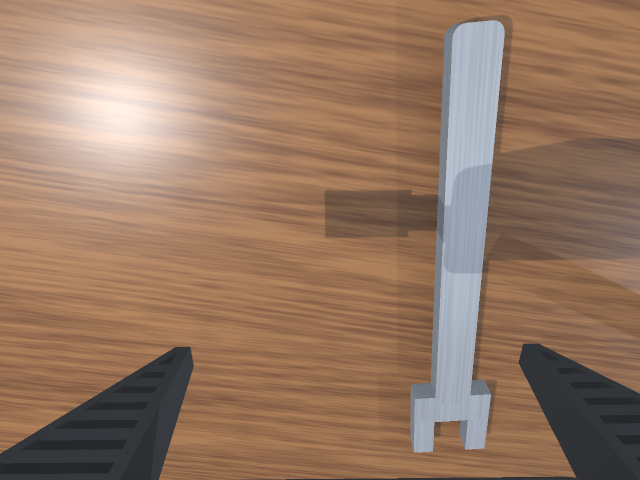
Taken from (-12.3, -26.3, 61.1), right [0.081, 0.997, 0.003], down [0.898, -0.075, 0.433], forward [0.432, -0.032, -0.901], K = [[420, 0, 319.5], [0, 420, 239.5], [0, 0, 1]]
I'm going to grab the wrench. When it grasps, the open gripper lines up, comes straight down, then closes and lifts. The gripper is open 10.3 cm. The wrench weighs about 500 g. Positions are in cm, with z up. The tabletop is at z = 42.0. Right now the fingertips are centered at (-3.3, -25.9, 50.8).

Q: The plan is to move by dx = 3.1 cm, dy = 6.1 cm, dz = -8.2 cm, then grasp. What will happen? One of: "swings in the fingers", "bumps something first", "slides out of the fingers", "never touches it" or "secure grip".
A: secure grip

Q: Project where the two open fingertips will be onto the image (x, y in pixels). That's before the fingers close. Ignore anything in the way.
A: (364, 287) and (563, 285)

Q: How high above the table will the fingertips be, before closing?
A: 0.6 cm
